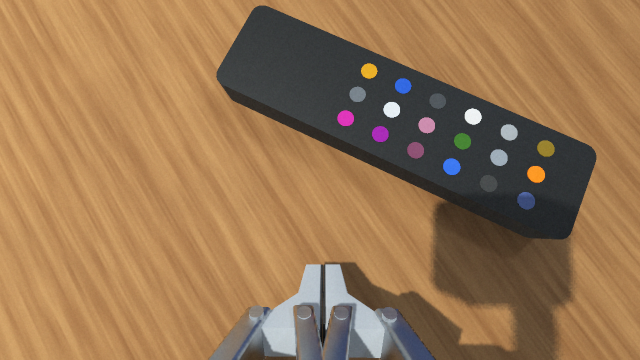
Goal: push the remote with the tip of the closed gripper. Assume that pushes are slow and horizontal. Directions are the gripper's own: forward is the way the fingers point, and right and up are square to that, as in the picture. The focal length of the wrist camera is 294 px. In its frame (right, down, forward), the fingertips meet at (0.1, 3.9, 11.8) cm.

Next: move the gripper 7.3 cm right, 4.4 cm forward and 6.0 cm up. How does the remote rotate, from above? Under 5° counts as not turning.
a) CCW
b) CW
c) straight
a

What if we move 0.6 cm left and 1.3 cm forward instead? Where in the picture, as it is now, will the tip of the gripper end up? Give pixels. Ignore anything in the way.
(310, 255)
